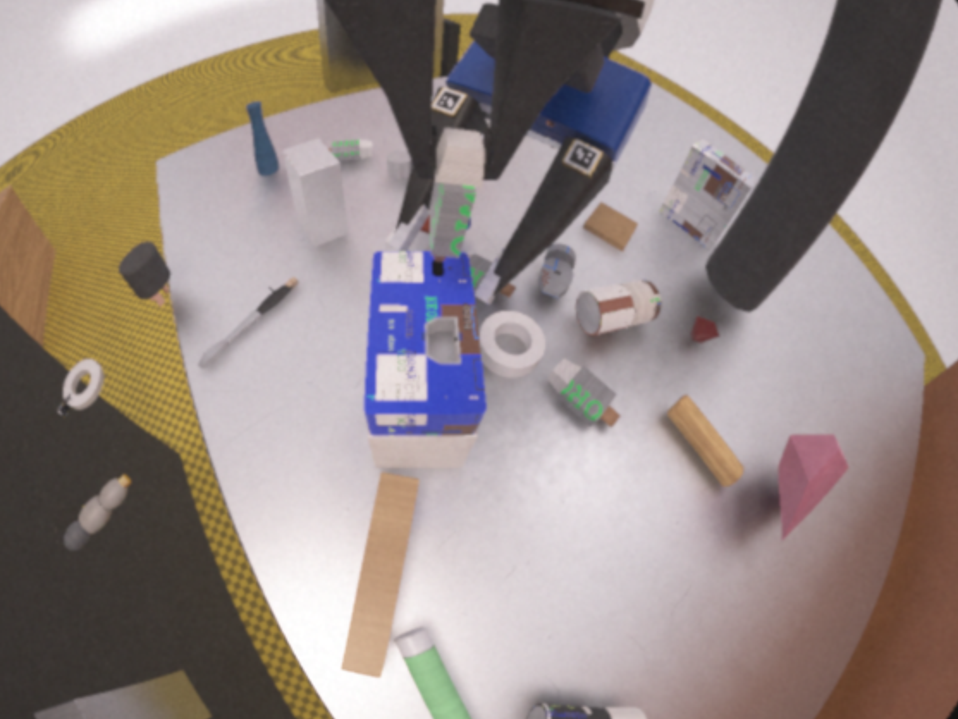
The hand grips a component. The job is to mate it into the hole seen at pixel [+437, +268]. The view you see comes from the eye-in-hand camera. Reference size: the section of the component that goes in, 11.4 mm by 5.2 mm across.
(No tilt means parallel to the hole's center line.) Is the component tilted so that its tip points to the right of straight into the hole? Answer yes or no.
no

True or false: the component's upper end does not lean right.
false

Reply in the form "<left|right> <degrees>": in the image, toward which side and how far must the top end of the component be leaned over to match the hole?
left 4.9

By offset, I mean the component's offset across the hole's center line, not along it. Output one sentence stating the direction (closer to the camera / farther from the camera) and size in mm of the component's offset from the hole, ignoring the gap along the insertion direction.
The component is 18 mm closer to the camera.

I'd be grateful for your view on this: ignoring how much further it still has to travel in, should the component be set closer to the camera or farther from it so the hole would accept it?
farther

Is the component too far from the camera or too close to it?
Too close to the camera, by 18 mm.
